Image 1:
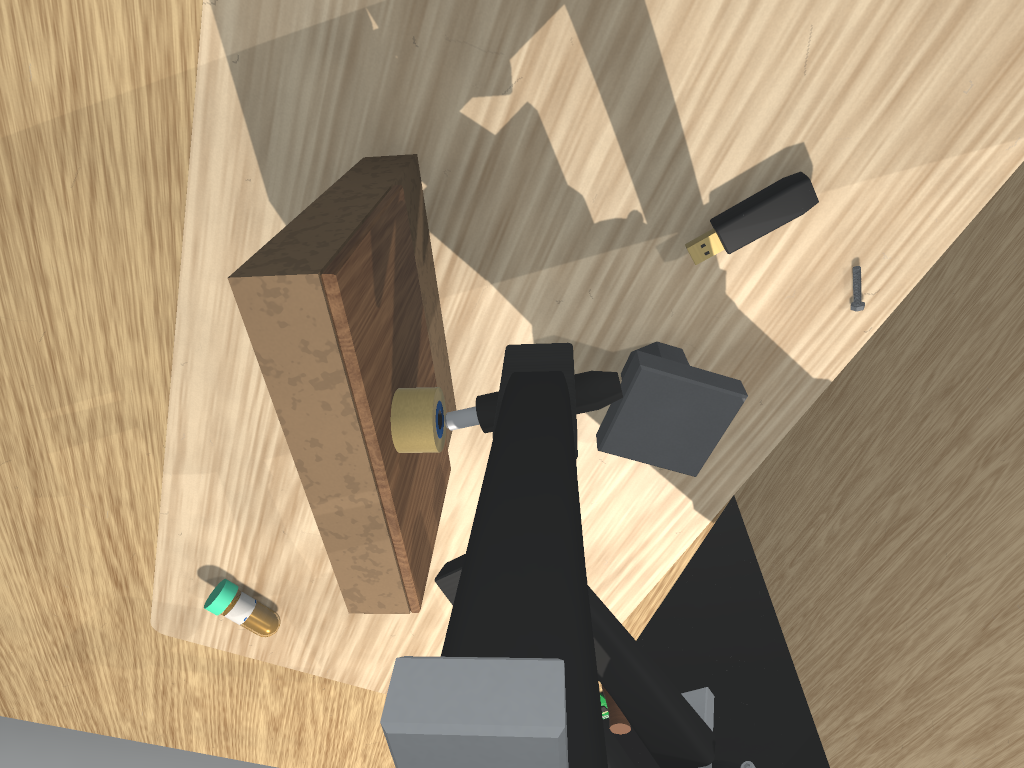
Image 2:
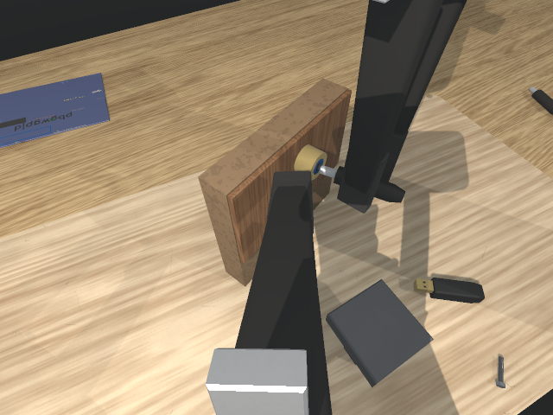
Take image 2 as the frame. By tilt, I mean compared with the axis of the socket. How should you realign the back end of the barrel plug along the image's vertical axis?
Tilt it down
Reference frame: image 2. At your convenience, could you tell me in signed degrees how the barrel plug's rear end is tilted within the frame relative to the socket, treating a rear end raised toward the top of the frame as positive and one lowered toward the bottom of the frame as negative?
+9°
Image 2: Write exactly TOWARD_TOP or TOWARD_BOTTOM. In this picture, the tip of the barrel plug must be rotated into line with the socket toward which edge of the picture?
TOWARD_TOP
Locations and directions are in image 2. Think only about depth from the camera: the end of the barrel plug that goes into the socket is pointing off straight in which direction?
Toward the camera
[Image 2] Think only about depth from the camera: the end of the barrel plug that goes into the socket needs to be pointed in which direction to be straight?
Away from the camera
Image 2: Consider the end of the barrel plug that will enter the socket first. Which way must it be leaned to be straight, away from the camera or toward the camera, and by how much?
Away from the camera, 9°
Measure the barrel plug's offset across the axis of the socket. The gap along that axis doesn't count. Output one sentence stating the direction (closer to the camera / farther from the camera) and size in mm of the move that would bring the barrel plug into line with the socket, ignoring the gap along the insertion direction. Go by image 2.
Move it 0.6 mm farther from the camera.
